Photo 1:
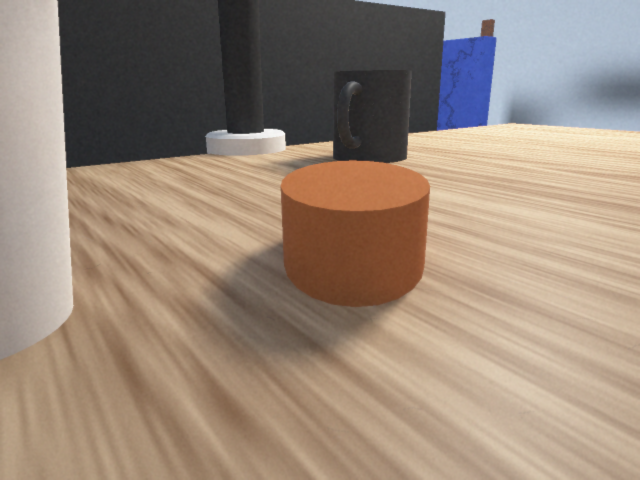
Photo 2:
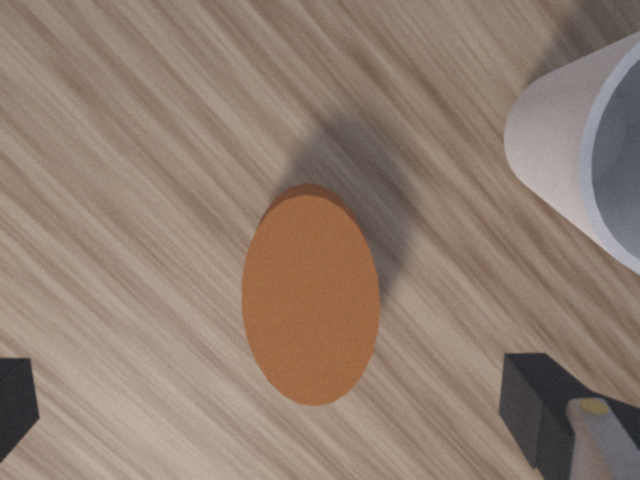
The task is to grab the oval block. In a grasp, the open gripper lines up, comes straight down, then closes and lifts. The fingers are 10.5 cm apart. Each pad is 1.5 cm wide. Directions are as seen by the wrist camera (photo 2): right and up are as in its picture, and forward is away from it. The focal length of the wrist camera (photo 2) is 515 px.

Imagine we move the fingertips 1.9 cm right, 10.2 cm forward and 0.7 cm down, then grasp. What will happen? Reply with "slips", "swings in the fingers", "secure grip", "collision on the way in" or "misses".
misses

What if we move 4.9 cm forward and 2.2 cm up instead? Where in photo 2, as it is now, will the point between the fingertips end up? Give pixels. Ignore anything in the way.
(284, 274)

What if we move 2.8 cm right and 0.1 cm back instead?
(396, 387)

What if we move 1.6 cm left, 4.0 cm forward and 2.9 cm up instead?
(231, 253)
